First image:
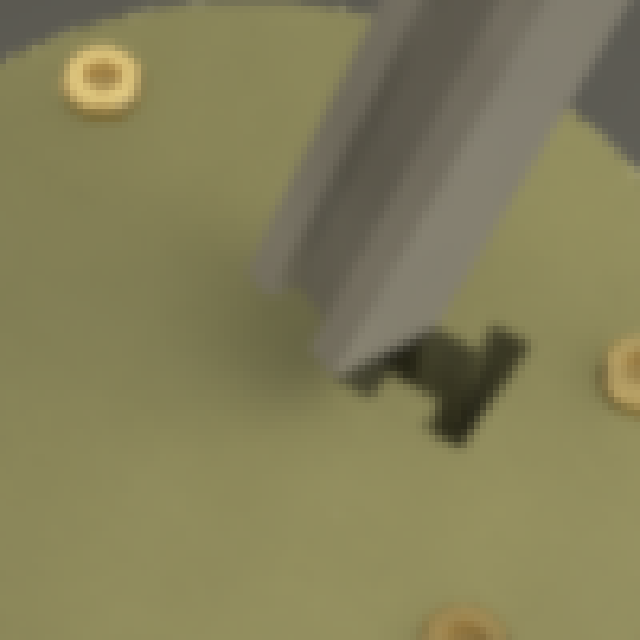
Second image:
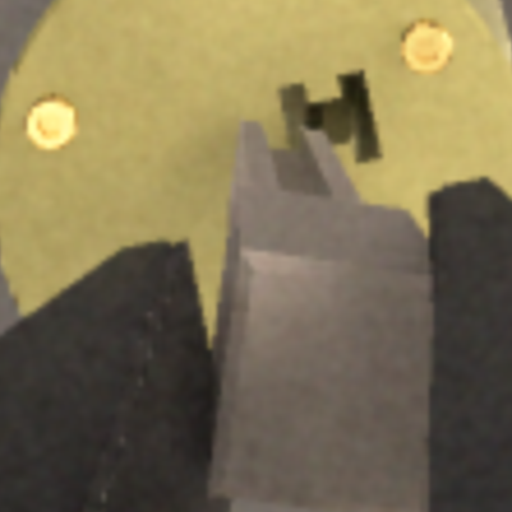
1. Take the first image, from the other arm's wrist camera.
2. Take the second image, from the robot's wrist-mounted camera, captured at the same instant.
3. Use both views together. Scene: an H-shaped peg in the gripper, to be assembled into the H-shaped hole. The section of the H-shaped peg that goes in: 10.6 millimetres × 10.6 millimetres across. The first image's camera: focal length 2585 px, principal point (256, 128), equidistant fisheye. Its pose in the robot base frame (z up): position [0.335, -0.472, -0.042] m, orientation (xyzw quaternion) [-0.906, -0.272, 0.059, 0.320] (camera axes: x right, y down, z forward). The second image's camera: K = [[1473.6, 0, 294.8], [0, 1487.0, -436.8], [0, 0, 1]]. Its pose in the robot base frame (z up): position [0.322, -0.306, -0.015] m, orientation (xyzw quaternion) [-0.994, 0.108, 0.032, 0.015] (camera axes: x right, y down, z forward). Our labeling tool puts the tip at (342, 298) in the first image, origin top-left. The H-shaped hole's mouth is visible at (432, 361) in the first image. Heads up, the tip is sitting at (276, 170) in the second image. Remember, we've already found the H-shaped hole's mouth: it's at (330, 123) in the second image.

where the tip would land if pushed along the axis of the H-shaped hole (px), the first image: (335, 339)
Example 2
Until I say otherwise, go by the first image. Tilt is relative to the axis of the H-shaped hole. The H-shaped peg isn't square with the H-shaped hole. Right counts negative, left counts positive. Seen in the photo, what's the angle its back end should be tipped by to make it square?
13°
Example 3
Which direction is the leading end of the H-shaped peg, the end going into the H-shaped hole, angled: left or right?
left
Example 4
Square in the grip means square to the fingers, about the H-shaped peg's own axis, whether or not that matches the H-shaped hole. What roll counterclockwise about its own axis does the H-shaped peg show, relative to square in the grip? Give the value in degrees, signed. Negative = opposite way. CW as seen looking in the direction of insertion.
-19
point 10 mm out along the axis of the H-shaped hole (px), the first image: (449, 287)
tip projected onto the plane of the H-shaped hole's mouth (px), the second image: (279, 153)
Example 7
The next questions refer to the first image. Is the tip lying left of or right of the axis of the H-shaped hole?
left
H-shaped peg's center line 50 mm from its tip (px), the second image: (300, 258)
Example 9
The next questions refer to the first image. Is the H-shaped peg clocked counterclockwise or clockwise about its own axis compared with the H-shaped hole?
clockwise
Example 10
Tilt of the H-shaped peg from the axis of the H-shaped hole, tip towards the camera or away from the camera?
towards
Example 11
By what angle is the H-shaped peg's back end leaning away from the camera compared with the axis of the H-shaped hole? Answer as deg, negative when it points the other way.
+6
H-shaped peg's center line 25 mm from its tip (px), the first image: (461, 79)
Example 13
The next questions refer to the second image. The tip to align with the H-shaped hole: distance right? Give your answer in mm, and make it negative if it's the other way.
+6
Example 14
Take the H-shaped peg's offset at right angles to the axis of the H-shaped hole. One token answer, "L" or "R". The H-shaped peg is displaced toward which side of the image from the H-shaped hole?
L
